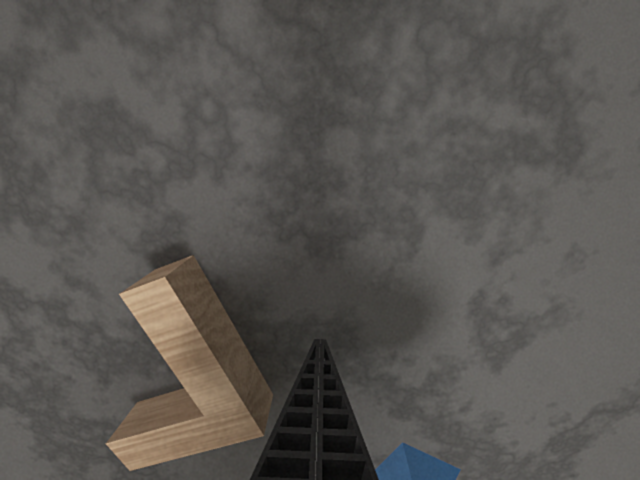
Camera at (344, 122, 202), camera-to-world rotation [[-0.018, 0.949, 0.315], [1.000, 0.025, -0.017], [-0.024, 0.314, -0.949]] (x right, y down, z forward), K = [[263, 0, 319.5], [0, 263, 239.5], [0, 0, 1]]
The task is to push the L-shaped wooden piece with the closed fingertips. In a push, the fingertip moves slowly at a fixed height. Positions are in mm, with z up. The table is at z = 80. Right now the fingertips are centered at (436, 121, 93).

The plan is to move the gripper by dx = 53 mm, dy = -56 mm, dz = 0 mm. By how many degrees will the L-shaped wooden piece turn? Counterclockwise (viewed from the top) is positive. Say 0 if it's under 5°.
-29

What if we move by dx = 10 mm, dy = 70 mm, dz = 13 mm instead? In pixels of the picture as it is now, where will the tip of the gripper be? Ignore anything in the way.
(469, 385)

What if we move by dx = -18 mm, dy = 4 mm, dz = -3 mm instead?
(328, 309)

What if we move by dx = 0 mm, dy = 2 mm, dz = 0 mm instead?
(323, 344)

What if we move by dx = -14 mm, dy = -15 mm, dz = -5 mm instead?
(292, 314)
